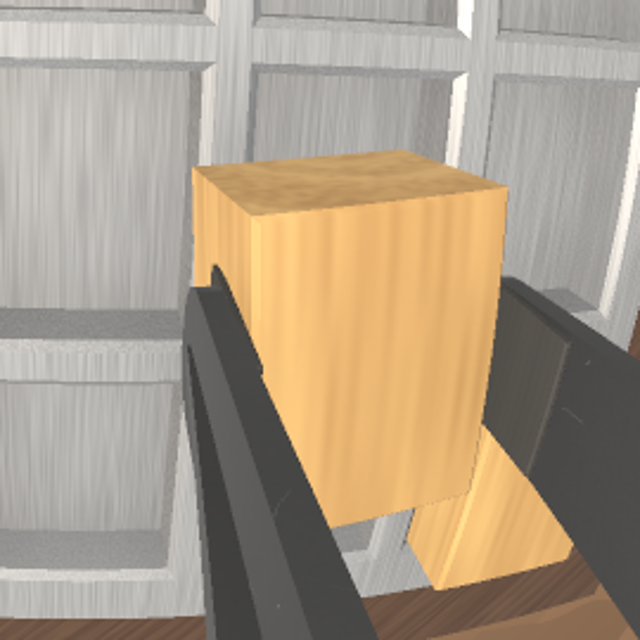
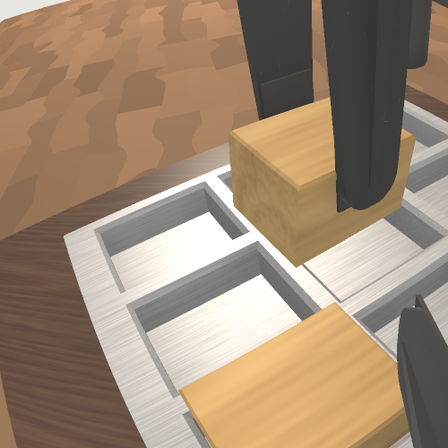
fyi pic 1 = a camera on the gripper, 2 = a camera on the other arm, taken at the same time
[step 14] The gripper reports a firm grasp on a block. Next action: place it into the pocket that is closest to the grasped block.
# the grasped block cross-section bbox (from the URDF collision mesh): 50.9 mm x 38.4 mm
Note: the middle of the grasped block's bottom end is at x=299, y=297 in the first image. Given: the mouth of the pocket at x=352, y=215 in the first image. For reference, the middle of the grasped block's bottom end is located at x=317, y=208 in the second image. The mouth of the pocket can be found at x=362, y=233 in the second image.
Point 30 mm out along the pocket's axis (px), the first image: x=418, y=273
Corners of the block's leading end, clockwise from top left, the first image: x=196, y=170, x=395, y=154, x=380, y=400, x=199, y=431
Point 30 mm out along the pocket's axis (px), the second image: x=365, y=170
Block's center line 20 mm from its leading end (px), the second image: x=321, y=165
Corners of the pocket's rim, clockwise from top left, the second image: x=278, y=234, x=378, y=185, x=445, y=232, x=341, y=297
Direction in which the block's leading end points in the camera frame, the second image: [-0.08, 0.76, 0.65]
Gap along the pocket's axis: 11 mm
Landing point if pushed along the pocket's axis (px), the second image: x=318, y=229
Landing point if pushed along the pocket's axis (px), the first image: x=283, y=275
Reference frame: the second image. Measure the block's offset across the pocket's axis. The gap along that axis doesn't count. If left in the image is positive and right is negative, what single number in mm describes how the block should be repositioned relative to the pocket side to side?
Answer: -17 mm
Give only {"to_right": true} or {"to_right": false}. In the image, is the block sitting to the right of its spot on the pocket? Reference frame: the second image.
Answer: {"to_right": false}
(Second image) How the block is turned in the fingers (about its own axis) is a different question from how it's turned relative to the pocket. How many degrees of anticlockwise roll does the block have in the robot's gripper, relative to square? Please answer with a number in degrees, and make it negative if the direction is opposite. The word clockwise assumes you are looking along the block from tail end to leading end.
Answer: 4
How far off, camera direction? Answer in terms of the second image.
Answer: 3 mm too far from the camera.
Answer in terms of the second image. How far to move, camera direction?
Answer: 3 mm toward the camera.
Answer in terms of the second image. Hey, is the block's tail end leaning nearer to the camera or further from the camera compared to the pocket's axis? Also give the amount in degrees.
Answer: 1° nearer
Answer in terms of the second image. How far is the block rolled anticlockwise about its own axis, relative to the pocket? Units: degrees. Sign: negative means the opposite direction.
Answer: 4
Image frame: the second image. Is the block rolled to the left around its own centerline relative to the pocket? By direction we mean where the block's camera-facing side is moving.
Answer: No
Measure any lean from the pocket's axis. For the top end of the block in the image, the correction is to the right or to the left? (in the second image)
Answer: left
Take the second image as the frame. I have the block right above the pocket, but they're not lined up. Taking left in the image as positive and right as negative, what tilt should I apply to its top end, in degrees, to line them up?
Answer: 5°
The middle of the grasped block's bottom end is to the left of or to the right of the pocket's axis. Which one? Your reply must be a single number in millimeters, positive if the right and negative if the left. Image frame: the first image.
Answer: -13
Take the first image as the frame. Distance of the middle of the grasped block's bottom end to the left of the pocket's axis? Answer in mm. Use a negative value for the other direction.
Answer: 13
